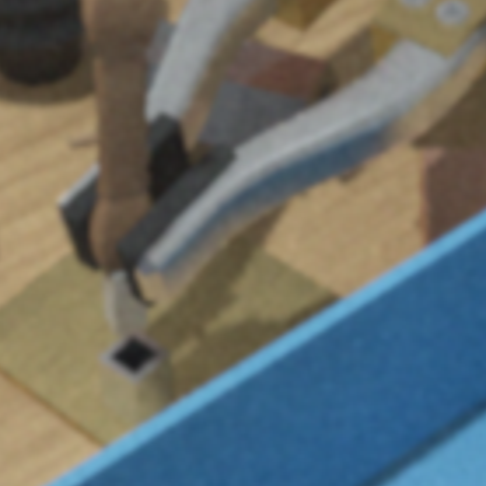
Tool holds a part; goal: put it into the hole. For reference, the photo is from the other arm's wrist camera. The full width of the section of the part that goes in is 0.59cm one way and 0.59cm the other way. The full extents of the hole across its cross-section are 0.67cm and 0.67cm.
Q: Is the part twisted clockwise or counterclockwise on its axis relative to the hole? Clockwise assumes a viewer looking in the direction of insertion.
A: Clockwise
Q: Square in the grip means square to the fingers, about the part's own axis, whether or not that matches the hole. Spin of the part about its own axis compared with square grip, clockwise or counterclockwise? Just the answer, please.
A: Clockwise
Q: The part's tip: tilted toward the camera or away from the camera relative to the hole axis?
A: Toward
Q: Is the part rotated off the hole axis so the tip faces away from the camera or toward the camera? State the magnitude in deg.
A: 4° toward
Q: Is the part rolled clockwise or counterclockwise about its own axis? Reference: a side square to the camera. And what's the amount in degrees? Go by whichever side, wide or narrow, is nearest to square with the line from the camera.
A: Unclear from this view: somewhere between 9° counterclockwise and 42° counterclockwise. I'd look again from closer, or from another side.
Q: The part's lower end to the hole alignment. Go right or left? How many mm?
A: 1 mm right
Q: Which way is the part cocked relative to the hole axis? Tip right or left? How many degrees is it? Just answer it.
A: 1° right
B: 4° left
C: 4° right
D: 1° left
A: B
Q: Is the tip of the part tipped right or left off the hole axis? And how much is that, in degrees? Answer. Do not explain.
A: 4° left
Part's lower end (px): (125, 324)
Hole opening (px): (134, 355)
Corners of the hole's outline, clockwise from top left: (108, 357), (133, 335), (160, 353), (134, 375)
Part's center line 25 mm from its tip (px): (123, 217)
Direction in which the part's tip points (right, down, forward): [-0.03, 0.79, 0.61]
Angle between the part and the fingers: 74°
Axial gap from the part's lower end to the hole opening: 10 mm
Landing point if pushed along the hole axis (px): (129, 359)
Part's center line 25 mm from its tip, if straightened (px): (114, 225)
